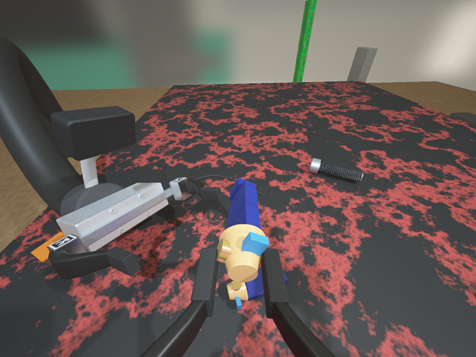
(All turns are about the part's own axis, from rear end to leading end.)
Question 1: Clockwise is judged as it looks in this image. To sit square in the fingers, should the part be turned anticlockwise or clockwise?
Anticlockwise
